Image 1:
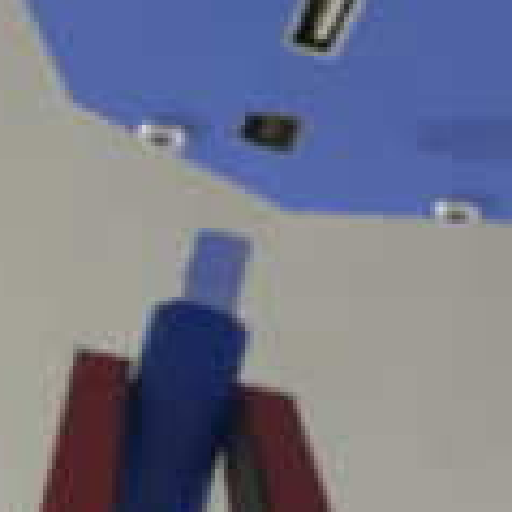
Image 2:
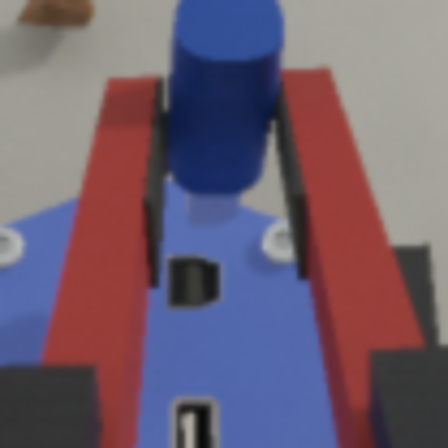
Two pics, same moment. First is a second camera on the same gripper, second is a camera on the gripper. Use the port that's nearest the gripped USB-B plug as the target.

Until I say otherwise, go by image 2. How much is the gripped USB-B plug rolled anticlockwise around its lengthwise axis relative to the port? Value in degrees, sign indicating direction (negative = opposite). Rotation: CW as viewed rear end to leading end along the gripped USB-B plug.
1

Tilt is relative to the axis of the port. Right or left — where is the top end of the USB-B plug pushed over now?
It is pushed over to the right.

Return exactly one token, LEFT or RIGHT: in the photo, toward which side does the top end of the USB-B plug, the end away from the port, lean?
RIGHT

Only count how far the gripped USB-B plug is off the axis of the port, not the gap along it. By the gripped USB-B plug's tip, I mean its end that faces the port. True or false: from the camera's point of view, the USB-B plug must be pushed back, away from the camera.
False

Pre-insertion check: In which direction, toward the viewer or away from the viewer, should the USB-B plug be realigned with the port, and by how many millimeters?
Toward the viewer, 5.4 mm
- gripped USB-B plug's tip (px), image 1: (221, 245)
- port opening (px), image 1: (270, 131)
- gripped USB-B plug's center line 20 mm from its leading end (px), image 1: (186, 377)
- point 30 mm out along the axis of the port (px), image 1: (239, 325)
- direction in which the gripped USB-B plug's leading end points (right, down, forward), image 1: [0.25, -0.89, 0.39]
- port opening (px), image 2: (193, 282)
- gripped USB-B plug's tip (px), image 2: (211, 201)
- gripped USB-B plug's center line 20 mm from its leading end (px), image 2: (218, 131)
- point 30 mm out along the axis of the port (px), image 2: (183, 193)
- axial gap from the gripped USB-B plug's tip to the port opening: 16.3 mm
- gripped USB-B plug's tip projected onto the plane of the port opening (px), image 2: (214, 248)
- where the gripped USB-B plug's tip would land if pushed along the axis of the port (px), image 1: (238, 146)
